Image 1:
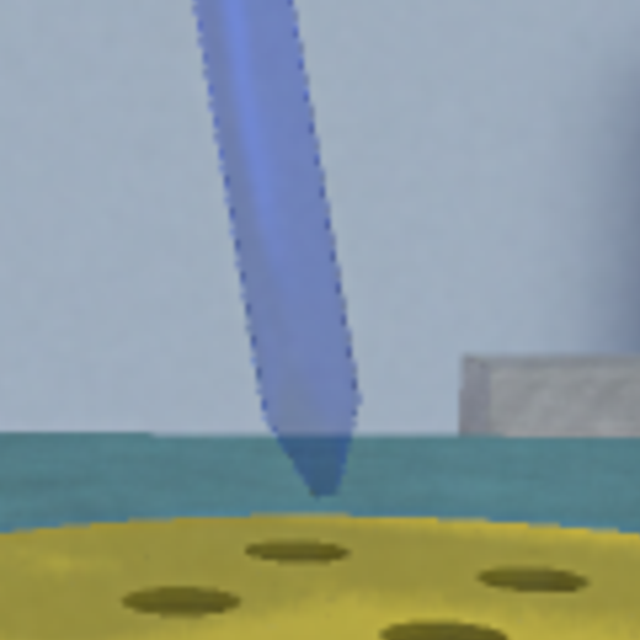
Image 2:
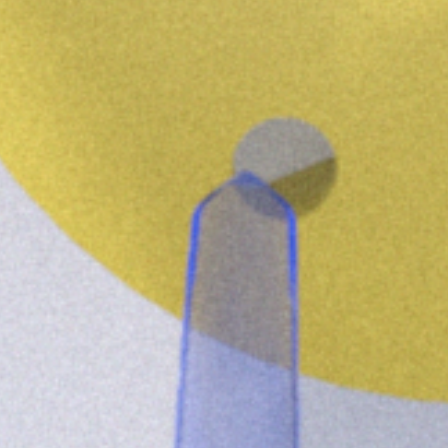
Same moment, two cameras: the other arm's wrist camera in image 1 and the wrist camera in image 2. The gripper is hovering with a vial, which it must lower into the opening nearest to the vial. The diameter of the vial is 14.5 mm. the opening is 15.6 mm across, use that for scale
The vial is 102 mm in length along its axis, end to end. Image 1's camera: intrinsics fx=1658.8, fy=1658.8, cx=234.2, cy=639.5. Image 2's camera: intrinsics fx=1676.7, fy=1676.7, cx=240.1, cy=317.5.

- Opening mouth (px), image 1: [297, 551]
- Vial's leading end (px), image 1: [326, 495]
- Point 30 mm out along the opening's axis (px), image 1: [303, 346]
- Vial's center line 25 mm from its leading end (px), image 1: [298, 328]
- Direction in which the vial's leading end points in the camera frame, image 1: [0.17, 0.98, 0.05]
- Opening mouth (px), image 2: [284, 169]
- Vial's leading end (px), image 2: [245, 181]
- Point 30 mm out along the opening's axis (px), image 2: [283, 221]
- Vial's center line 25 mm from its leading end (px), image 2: [242, 276]
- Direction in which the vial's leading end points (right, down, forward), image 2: [0.02, -0.56, 0.83]
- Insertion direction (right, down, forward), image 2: [0.03, -0.31, 0.95]
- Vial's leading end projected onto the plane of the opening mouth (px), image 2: [246, 169]
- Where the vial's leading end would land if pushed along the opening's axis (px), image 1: [324, 546]
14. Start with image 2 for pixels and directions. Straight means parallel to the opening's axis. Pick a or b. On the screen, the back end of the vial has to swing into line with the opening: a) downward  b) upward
b
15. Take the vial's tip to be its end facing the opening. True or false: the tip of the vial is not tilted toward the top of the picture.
False
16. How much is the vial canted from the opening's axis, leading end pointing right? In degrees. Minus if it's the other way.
0
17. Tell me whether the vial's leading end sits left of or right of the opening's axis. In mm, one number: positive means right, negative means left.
-5.6
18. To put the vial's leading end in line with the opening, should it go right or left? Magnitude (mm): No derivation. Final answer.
5.6 mm right
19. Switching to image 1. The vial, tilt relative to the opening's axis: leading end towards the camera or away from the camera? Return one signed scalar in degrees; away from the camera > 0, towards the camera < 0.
-12
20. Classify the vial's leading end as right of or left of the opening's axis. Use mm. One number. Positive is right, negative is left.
4.0
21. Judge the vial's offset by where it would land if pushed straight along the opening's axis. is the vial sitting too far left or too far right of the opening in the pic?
too far right
